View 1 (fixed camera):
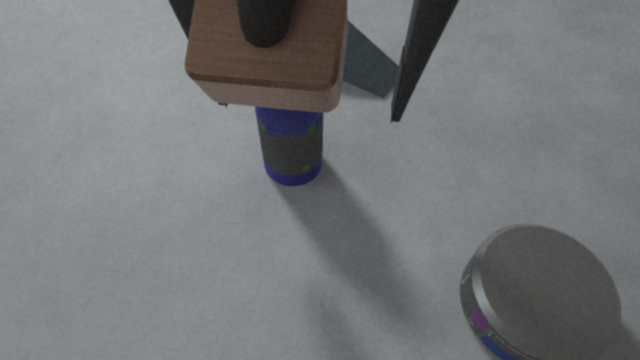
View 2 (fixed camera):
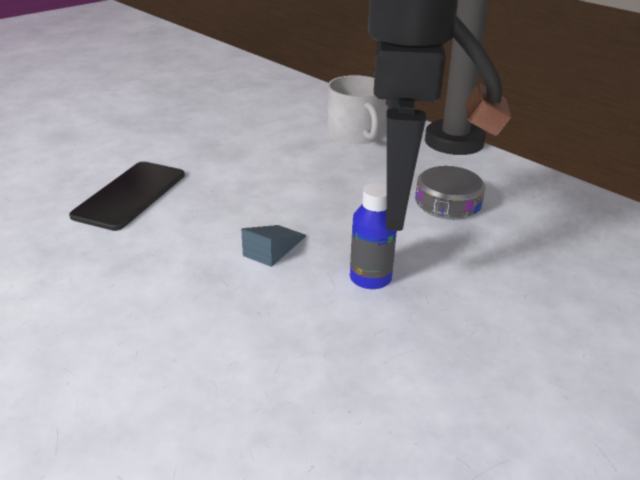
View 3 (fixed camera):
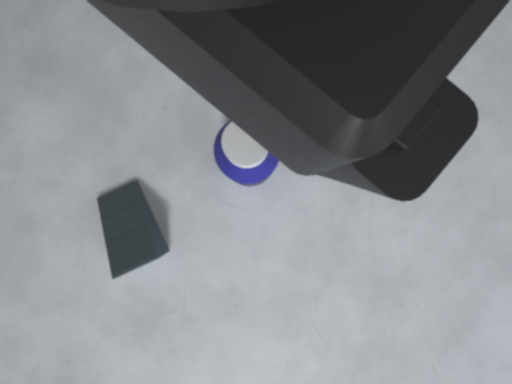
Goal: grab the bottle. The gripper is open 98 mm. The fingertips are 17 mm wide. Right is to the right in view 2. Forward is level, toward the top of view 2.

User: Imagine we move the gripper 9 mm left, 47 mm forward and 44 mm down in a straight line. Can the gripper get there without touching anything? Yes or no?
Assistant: No
